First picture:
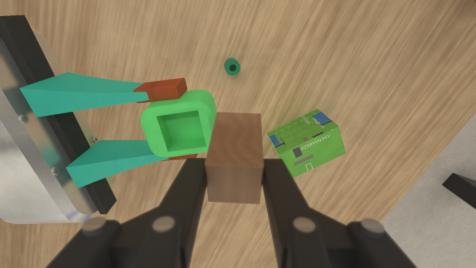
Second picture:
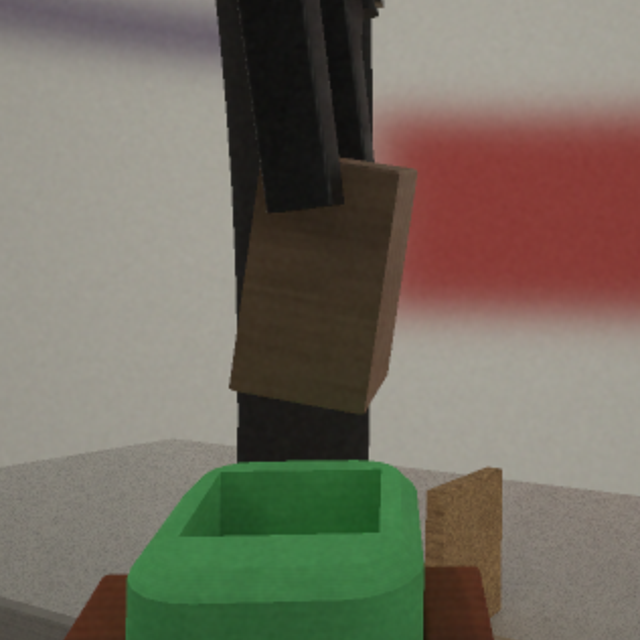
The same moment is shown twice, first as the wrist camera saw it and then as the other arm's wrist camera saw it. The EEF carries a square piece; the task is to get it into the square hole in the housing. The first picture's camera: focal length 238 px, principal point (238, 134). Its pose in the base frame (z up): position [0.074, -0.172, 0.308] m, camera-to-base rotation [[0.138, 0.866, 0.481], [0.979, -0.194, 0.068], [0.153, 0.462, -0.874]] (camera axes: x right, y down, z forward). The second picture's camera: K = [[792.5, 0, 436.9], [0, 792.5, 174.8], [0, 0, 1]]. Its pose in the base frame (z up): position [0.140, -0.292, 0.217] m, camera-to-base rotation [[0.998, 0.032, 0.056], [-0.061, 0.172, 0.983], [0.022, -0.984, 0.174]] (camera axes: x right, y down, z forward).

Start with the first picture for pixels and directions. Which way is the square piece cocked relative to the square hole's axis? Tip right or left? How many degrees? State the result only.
right, 2°

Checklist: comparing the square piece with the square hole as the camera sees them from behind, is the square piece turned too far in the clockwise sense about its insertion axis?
Yes

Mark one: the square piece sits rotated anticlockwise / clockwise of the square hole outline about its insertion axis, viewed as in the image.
clockwise

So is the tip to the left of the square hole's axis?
no

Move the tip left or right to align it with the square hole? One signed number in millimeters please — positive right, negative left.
-27.3

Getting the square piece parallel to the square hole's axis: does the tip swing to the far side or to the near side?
far side

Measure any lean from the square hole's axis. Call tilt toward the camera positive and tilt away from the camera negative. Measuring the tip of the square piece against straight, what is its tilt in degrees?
+9°

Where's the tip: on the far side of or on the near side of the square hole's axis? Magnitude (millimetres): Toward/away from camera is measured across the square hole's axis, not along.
near side, 10.3 mm

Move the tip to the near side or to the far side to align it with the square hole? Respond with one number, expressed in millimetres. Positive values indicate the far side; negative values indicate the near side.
10.3
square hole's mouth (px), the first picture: (182, 131)
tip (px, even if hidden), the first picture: (238, 130)
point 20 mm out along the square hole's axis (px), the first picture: (174, 152)
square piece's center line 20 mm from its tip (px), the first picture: (236, 157)
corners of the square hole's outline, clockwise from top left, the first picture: (156, 116), (197, 110), (206, 146), (167, 152)
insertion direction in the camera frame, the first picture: [-0.03, -0.46, 0.89]
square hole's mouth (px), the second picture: (291, 499)
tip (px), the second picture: (313, 383)
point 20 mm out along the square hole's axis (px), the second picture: (293, 330)
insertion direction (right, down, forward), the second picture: [0.00, 1.00, -0.05]
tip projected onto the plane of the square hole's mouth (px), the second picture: (313, 432)
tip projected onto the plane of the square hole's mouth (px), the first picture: (238, 123)
